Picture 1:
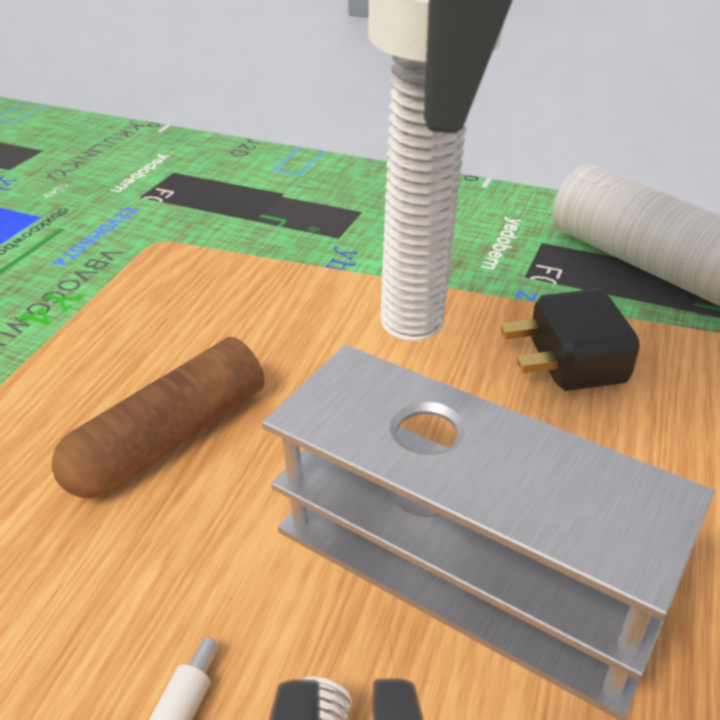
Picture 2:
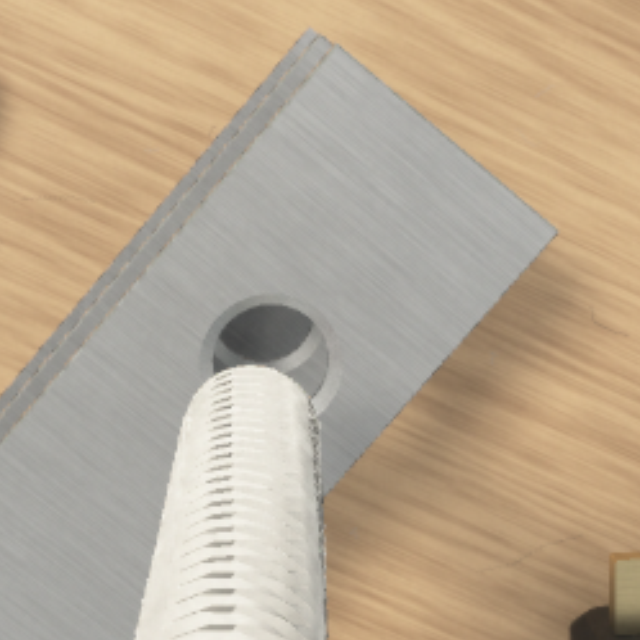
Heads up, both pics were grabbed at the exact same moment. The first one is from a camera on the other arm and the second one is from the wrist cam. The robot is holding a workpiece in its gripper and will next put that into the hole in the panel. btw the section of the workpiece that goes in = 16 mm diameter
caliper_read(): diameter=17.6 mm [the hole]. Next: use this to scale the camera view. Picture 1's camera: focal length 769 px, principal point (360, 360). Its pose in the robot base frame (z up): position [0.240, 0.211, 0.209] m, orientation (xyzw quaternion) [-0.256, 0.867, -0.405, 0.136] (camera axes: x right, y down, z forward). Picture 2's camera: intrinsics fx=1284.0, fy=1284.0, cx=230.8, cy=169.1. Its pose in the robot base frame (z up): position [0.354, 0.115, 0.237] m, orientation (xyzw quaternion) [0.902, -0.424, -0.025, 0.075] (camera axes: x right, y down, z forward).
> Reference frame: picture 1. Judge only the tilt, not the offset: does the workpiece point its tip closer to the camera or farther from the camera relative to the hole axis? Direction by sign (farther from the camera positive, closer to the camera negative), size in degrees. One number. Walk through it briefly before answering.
Tip at (411, 321)
50 mm back along its center line: (426, 135)
If it were straight, that would be at (415, 128)
The difference has a component of 6.1 px closer to the camera
At about 1.98 px/mm, that's 6.1 / 1.98 = 3.1 mm
Its rear end leans asin(3.1 / 50) = 4° that way, so its tip points farther from the camera
=> 4
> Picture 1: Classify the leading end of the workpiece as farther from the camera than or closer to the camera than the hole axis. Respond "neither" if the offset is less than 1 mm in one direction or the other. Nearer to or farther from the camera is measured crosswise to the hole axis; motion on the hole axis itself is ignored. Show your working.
Picture 1: tip at (411, 321), hole at (427, 427)
Picture 2: tip at (251, 426), hole at (271, 363)
Let g be the gap along the axis, d the offset away from picture 1's camera, and s the offset to the right in picture 1
s ≈ -4.9 mm
In picture 1 it looks 26.2 mm out along the axis: 0.71 g + 0.7 d + 0.01 s = 26.2
In picture 2 it looks -3.4 mm across the axis (right is positive): 0.94 d - 0.34 s = -3.4
Solving: g = 42.3 mm, d = -5.4 mm
=> closer
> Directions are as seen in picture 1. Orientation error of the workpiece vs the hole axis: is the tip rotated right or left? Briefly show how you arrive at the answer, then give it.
Tip at (411, 321)
50 mm back along its center line: (426, 135)
If it were straight, that would be at (415, 128)
The difference has a component of 11.5 px right
At about 4.86 px/mm, that's 11.5 / 4.86 = 2.4 mm
Its rear end leans asin(2.4 / 50) = 3° that way, so its tip points left
=> left
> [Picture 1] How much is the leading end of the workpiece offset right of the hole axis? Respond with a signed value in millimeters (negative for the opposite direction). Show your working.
Tip at (411, 321), hole at (427, 427)
Gap along the axis ≈ 42.1 mm
Pushed straight in, it lands at (409, 440)
Its miss has a component of 17.1 px left
Scale that way ≈ 3.5 px/mm
Offset = 17.1 / 3.5 = 4.9 mm
=> -4.9
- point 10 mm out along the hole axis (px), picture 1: (428, 402)
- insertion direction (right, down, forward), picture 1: [0.03, 0.77, 0.64]
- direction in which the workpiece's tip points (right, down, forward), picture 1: [-0.01, 0.73, 0.68]
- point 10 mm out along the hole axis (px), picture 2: (274, 385)
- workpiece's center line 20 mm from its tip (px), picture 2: (244, 503)
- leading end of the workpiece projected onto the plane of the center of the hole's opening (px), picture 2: (241, 326)
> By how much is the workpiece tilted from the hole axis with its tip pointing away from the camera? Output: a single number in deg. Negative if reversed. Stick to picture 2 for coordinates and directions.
-1
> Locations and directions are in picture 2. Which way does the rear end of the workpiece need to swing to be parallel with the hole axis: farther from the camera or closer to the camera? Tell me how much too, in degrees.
1° closer
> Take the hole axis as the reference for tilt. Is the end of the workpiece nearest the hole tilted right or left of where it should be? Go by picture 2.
right
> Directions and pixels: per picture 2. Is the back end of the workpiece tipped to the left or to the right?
left
